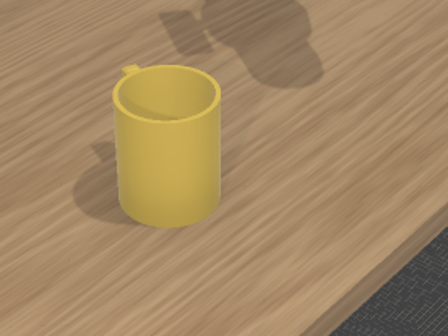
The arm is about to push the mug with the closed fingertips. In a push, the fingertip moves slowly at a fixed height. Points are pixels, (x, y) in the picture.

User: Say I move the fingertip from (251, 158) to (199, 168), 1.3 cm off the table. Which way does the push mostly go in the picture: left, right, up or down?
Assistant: left

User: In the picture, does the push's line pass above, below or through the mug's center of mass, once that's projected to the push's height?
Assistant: Through it

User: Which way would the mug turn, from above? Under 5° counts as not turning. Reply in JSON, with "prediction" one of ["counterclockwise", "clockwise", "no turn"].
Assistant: {"prediction": "no turn"}
